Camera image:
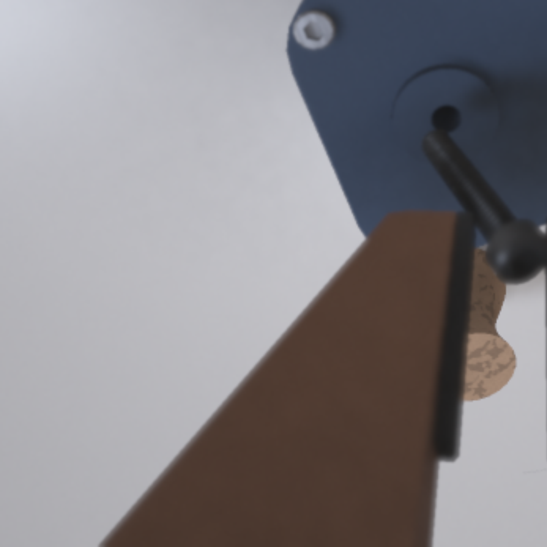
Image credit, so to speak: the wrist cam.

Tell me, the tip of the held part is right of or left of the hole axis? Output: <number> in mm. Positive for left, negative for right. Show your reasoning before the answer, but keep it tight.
Tip at [434, 142], hole at [446, 119]
Gap along the axis ≈ 9.0 mm
Pushed straight in, it lands at [429, 113]
Its miss has a component of 15.0 px left
Scale that way ≈ 6.97 px/mm
Offset = 15.0 / 6.97 = 2.2 mm
Answer: +2.2
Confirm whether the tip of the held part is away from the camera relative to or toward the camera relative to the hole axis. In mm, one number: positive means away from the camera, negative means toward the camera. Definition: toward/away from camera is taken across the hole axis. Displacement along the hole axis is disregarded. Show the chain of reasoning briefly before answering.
Tip at [434, 142], hole at [446, 119]
Gap along the axis ≈ 9.0 mm
Pushed straight in, it lands at [429, 113]
Its miss has a component of 8.6 px toward the camera
Scale that way ≈ 6.3 px/mm
Offset = 8.6 / 6.3 = 1.4 mm
Answer: -1.4
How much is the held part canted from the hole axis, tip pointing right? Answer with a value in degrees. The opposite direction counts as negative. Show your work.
Tip at [434, 142]
20 mm back along its center line: [506, 235]
If it were straight, that would be at [450, 233]
The difference has a component of 54.1 px right
At about 9.92 px/mm, that's 54.1 / 9.92 = 5.5 mm
Its rear end leans asin(5.5 / 20) = 16° that way, so its tip points left
Answer: -16
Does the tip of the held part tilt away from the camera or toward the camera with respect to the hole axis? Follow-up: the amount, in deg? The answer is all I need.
toward, 7°
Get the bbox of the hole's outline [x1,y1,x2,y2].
[430, 104, 461, 133]
